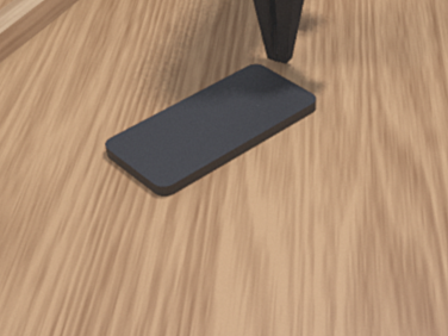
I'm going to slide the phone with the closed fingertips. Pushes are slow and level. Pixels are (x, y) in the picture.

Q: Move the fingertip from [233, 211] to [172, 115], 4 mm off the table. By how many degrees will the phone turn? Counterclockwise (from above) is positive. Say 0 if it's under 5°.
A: -43
